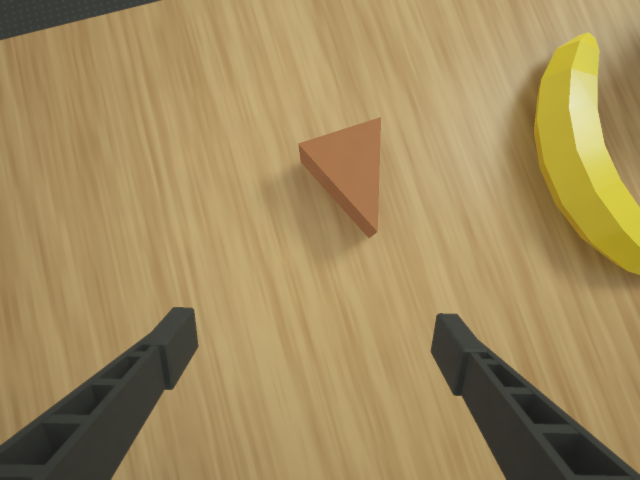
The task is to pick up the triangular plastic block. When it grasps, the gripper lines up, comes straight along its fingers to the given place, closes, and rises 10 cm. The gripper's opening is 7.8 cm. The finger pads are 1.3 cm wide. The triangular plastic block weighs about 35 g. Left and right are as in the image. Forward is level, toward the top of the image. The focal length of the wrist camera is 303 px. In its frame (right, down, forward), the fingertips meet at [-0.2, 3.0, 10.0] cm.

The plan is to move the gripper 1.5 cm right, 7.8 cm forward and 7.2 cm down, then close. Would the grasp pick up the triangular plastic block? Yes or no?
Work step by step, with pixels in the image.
Open fingertips: [275, 174] and [405, 177]
Their height above the table: 0.9 cm
Way in: clear.
The fingers overlap it by 2.2 cm from their tips.
Width at the pads: 3.9 cm
Once gripped, the pads press on it about 20° from head-on.
Weight: about 35 g
Center of mass: [349, 171]
The pads can hold that.
Answer: Yes
